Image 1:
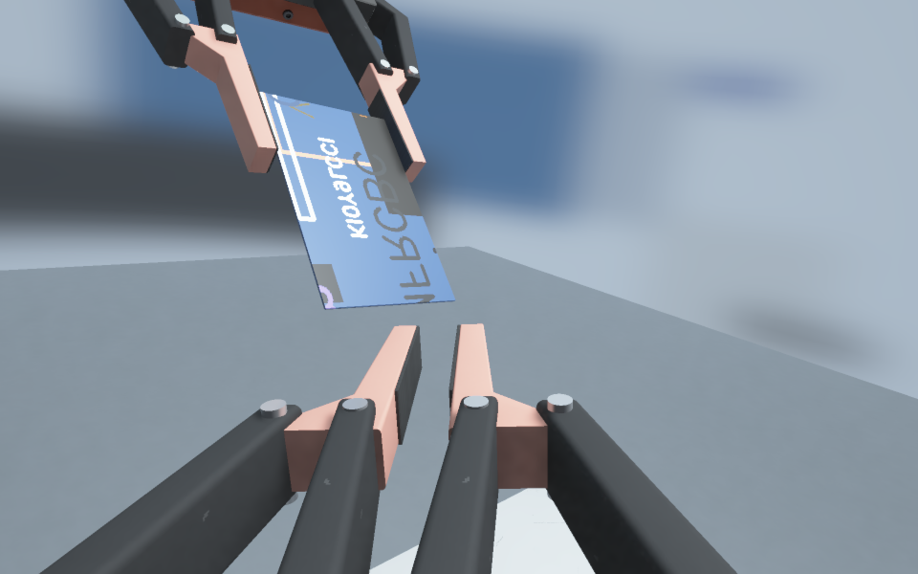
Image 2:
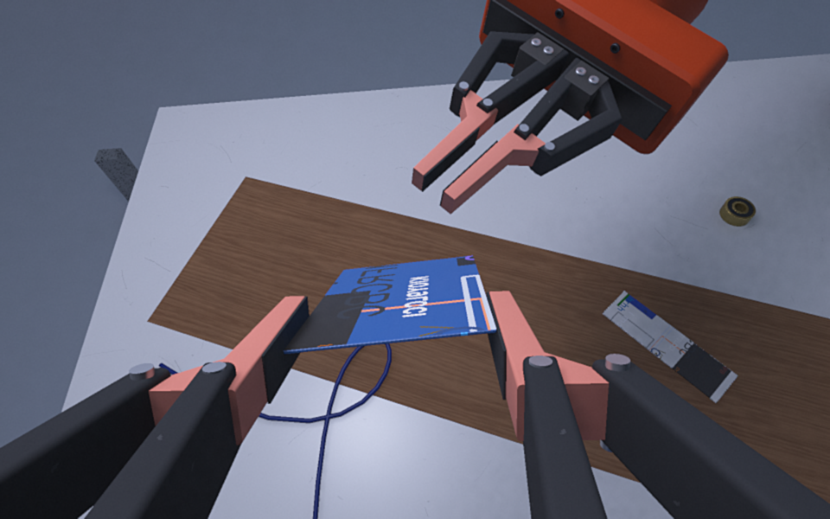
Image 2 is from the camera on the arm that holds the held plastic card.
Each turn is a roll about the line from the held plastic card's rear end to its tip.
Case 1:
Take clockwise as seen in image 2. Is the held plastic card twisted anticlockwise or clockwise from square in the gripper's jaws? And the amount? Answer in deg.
anticlockwise, 5°
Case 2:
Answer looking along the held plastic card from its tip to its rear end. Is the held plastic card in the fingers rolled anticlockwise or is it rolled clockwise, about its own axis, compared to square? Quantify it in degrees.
clockwise, 5°
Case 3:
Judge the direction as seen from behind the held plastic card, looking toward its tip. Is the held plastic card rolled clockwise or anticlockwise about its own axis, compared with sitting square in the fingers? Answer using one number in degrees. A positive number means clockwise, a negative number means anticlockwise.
-5
